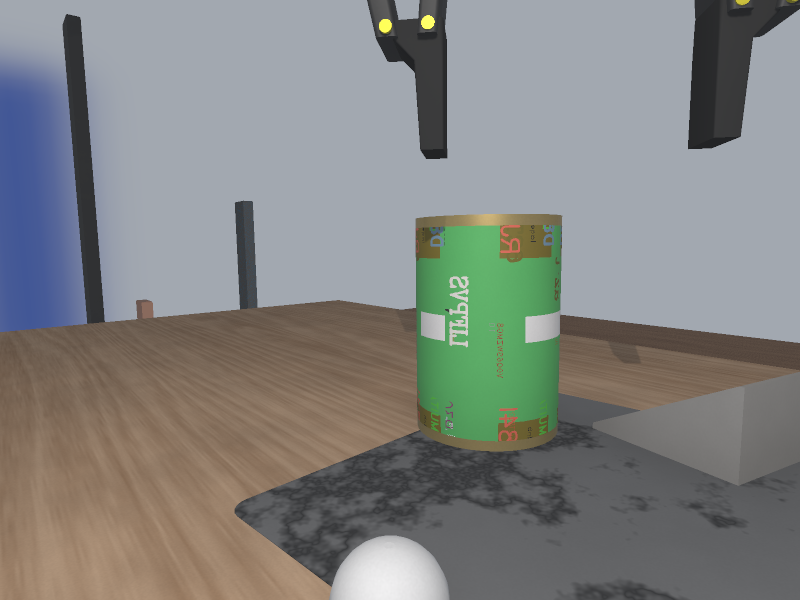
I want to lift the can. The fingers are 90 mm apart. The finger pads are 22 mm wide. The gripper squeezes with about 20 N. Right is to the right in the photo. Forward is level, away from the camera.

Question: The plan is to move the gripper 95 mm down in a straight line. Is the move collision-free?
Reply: Yes.
